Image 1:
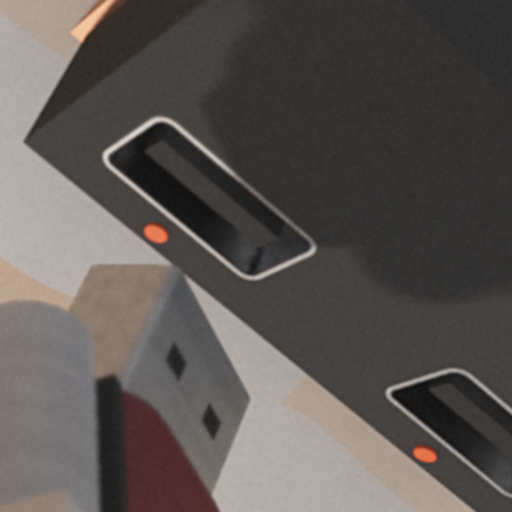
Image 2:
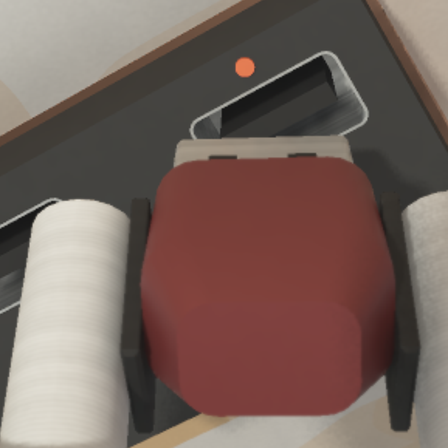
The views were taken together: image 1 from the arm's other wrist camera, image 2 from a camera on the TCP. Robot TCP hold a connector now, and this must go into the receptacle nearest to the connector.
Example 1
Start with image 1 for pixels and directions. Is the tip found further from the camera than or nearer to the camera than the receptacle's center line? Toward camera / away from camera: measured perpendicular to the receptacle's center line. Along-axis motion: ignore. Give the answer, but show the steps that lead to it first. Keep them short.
Image 1: tip at (173, 333), receptacle at (208, 202)
Image 2: tip at (262, 175), receptacle at (278, 122)
Let g be the gap along the axis, d the offset away from image 1's camera, and s the offset to the right in image 1
s ≈ 1.9 mm
In image 1 it looks 10.2 mm out along the axis: 0.78 g + 0.62 d - 0.01 s = 10.2
In image 2 it looks 5.0 mm out along the axis: 0.33 g - 0.61 d + 0.72 s = 5.0
Solving: g = 12.5 mm, d = 0.8 mm
=> Further
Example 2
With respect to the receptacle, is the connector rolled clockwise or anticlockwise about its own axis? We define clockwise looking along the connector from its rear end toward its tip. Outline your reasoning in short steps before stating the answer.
Across its tip, its midline runs from (129, 331) to (219, 334)
Matched to the receptacle, that would run from (143, 346) to (204, 318)
So it's rolled about 28° clockwise
=> Clockwise
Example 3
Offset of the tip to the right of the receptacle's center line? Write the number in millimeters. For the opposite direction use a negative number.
1.9
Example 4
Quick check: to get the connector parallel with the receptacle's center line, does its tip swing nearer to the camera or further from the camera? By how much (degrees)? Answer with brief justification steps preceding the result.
If it were straight, the connector would be seen about 57° from end-on
It's seen about 57° from end-on
Its rear end leans 57 - 57 = 0°
=> 0°
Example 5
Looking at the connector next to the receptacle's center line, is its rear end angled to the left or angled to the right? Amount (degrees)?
0°
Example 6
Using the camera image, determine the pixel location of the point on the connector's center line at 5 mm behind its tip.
(149, 383)
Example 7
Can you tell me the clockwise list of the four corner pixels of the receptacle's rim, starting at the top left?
(102, 157), (163, 115), (317, 247), (249, 279)
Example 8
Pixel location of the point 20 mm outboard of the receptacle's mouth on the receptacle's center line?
(116, 395)
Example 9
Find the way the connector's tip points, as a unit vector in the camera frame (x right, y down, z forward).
[0.42, -0.76, 0.50]
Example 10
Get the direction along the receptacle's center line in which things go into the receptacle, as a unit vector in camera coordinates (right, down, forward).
[0.43, -0.76, 0.49]
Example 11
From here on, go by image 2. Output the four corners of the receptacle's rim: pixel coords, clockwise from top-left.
(189, 126), (329, 50), (369, 118), (229, 191)
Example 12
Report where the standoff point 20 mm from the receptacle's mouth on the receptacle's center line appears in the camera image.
(284, 196)
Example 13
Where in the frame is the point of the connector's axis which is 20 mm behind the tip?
(266, 271)
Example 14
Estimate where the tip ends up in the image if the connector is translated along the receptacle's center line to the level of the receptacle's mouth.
(261, 131)
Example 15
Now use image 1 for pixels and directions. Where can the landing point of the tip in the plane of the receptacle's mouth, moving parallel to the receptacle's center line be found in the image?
(226, 217)
